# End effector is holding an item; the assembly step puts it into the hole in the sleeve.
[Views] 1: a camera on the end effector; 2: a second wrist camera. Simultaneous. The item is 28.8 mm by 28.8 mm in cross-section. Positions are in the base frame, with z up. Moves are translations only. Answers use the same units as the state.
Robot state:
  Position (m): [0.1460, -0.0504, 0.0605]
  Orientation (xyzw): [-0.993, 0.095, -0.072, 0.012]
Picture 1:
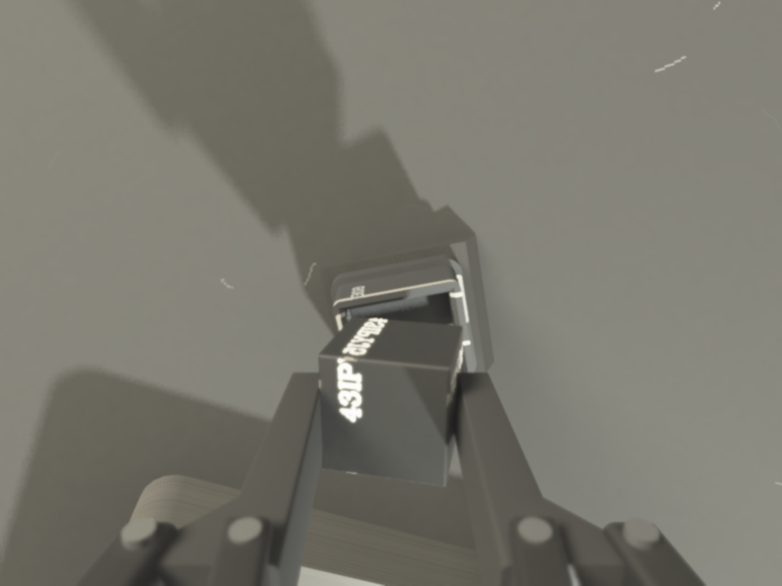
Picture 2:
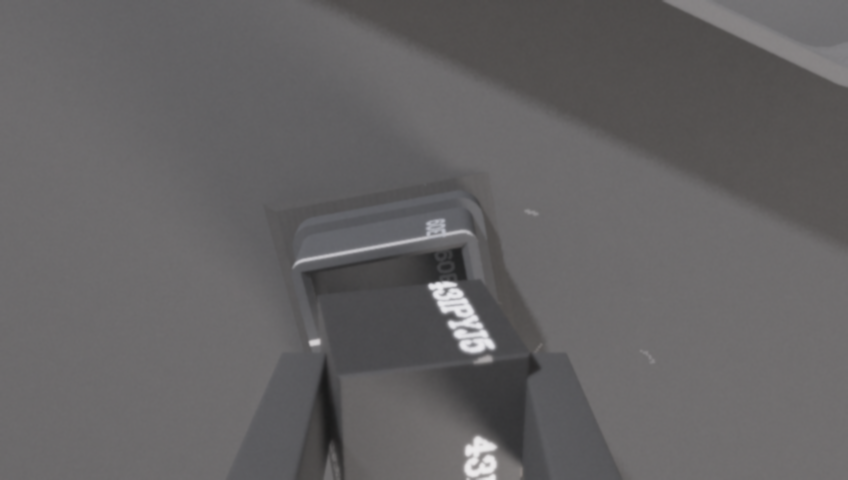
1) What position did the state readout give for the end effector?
[0.1460, -0.0504, 0.0605]
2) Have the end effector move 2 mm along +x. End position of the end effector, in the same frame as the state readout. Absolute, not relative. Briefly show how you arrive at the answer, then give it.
Now at [0.1460, -0.0504, 0.0605]
Move by [0.0020, 0.0000, 0.0000]
x: 0.1460 + 0.0020 = 0.1480
y: -0.0504 + 0.0000 = -0.0504
z: 0.0605 + 0.0000 = 0.0605
Answer: [0.1480, -0.0504, 0.0605]
